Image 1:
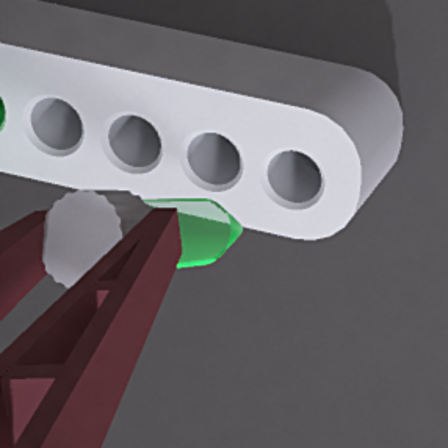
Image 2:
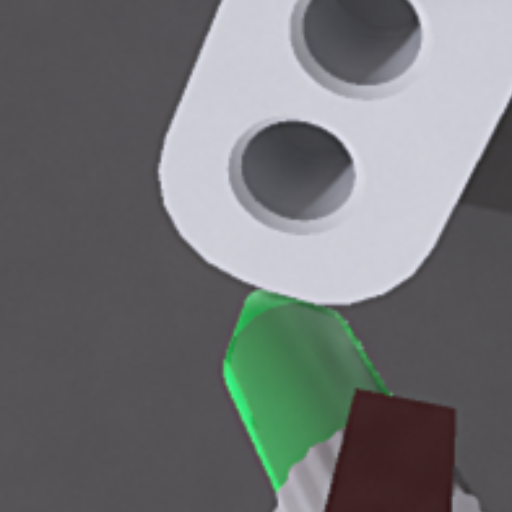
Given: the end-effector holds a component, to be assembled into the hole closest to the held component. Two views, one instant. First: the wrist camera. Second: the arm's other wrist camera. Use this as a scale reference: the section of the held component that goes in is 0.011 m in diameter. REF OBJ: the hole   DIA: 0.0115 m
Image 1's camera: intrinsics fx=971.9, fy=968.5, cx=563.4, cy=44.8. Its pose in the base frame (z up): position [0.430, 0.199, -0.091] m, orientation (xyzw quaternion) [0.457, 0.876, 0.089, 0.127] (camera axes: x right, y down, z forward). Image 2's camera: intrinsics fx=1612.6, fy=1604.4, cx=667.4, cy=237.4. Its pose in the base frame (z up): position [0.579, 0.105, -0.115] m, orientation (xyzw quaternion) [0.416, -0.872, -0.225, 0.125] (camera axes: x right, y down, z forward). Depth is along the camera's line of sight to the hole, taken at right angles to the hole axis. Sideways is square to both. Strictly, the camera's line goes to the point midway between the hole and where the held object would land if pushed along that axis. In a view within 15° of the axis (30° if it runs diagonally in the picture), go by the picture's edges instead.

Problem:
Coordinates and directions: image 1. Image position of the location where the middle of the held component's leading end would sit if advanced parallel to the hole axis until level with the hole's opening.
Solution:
x=291, y=174
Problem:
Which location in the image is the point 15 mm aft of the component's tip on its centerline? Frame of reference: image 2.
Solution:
x=307, y=391
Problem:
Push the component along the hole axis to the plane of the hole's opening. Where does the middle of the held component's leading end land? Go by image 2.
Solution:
x=305, y=177
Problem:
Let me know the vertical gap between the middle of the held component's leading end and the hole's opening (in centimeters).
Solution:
2.41
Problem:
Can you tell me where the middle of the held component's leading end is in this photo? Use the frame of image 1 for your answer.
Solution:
x=235, y=229
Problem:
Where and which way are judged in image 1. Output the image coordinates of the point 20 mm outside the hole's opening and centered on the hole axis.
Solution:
x=247, y=223
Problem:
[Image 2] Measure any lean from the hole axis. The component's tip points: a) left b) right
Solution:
a
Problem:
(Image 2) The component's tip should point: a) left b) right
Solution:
b
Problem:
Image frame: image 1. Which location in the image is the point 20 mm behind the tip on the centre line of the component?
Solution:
x=162, y=233
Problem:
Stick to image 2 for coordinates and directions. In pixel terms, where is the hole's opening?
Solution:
x=296, y=176
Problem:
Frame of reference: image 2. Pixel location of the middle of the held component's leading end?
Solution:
x=260, y=303
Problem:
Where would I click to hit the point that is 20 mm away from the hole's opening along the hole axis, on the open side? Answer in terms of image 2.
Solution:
x=259, y=278
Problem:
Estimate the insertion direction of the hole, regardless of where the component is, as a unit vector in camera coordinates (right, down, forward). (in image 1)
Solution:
[0.14, -0.27, 0.95]
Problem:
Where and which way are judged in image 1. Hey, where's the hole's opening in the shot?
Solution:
x=292, y=178
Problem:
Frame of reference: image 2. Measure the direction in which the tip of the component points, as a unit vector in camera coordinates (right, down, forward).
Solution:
[-0.45, -0.45, 0.77]
